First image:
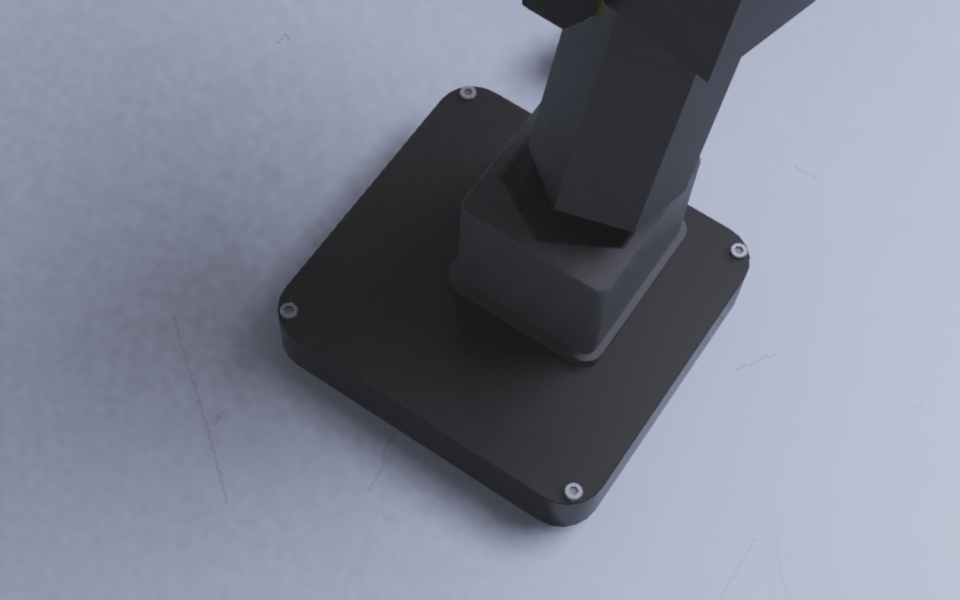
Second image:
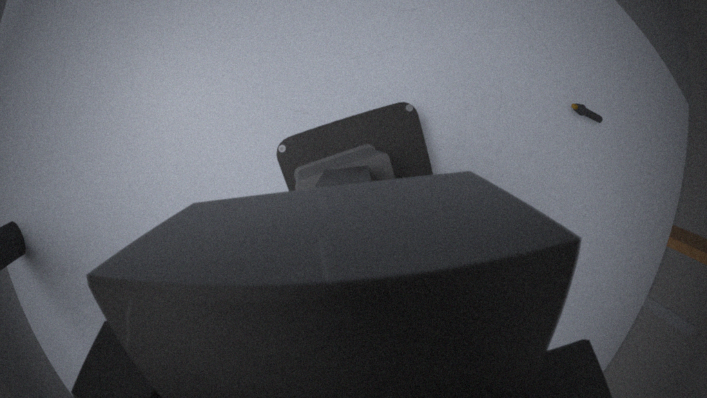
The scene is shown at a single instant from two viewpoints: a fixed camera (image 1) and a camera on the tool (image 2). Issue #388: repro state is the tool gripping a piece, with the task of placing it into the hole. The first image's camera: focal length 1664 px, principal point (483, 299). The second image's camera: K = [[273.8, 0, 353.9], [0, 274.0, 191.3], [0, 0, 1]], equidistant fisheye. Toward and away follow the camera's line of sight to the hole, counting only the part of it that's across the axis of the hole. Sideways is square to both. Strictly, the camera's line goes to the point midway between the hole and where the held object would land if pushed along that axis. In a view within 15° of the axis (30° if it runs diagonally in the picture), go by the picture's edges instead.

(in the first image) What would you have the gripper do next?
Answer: Tilt the piece's tail end 5° to the left and 10° toward the viewer, pivoting on its tip. Twist it 10° anticlockwise, as seen from its tail end. Move the piece 5 mm to the left. Then guide it straight in.
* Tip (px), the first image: (606, 168)
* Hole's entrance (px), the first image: (582, 181)
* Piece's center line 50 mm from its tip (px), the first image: (656, 27)
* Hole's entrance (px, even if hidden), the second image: (354, 206)
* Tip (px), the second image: (350, 204)
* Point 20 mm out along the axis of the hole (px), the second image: (362, 219)
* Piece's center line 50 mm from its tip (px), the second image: (346, 255)
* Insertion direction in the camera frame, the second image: [-0.17, -0.23, 0.96]
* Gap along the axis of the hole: 9 mm
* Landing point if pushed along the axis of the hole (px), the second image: (348, 199)
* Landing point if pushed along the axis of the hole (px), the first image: (602, 186)
